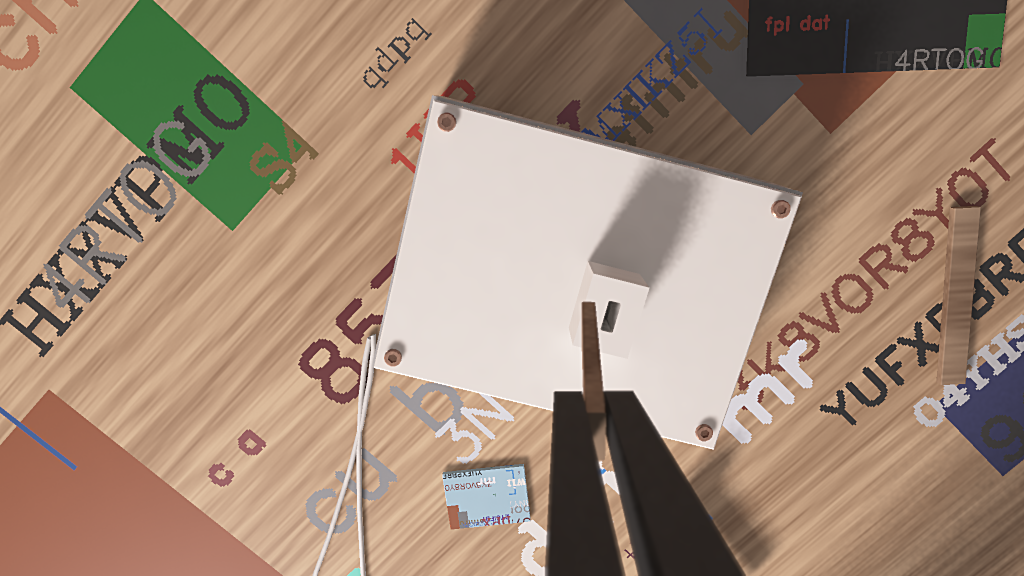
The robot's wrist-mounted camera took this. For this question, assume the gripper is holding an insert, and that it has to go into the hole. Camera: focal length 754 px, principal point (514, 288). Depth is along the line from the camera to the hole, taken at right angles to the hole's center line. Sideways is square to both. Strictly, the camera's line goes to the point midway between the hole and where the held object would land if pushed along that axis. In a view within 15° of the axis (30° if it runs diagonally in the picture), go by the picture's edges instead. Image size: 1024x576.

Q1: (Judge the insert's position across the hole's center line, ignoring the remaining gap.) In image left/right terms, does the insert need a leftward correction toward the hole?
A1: No

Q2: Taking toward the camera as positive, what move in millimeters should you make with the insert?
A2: -10 mm

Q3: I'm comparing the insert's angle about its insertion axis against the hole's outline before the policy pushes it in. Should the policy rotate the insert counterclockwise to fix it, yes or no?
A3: No.

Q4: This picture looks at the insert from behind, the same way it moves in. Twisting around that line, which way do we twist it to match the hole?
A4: Clockwise.

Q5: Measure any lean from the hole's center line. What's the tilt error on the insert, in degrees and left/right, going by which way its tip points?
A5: 5° right

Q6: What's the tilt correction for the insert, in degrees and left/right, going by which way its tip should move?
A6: 5° left

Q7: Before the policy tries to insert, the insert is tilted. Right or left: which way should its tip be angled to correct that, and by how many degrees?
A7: Left, 5 degrees
